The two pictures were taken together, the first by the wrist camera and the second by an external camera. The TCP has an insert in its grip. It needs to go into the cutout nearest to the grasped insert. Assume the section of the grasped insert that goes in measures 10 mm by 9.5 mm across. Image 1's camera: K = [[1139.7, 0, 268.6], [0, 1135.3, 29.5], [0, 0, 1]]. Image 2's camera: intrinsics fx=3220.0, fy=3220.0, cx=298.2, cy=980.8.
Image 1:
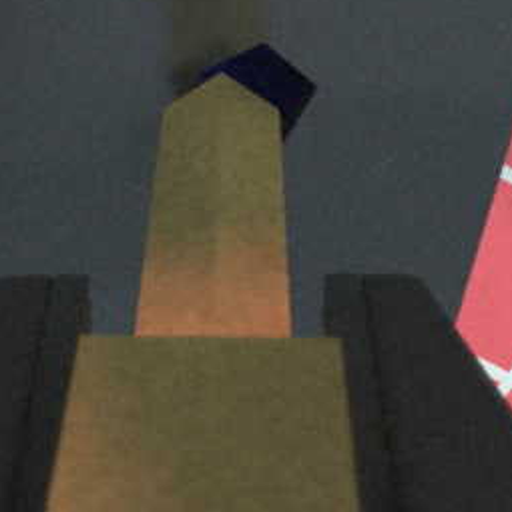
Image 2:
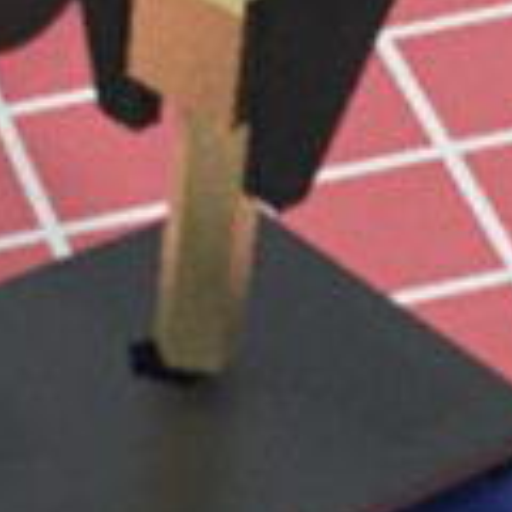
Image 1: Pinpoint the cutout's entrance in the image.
x=255, y=97

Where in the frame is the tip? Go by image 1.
x=221, y=125

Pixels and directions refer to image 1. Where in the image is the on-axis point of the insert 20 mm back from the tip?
x=215, y=269

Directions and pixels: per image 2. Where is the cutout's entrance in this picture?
x=169, y=361

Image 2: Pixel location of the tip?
x=196, y=347

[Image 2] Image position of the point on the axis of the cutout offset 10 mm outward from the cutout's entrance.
x=176, y=287

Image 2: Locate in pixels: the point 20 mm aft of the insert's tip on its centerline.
x=212, y=200

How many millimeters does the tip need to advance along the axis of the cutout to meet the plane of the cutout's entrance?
3 mm

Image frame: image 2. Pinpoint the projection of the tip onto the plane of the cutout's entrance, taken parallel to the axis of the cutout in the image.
x=194, y=369

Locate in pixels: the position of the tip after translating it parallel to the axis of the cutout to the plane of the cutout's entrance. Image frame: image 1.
x=221, y=106

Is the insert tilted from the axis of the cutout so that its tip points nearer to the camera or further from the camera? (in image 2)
Further

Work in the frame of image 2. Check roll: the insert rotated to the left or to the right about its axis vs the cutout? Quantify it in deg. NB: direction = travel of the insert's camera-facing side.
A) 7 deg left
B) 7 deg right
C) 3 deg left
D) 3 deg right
B

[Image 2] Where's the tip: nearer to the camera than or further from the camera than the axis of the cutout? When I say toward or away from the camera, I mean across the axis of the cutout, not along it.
Nearer

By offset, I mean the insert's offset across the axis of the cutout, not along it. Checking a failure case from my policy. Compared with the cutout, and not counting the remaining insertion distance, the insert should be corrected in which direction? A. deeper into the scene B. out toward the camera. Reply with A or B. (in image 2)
A

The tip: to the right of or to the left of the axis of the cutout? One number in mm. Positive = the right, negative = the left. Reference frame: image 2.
3
